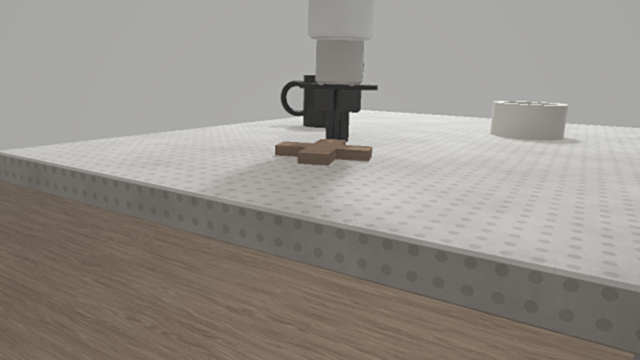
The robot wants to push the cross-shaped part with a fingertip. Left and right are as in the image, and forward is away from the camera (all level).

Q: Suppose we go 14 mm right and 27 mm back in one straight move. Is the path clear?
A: No.
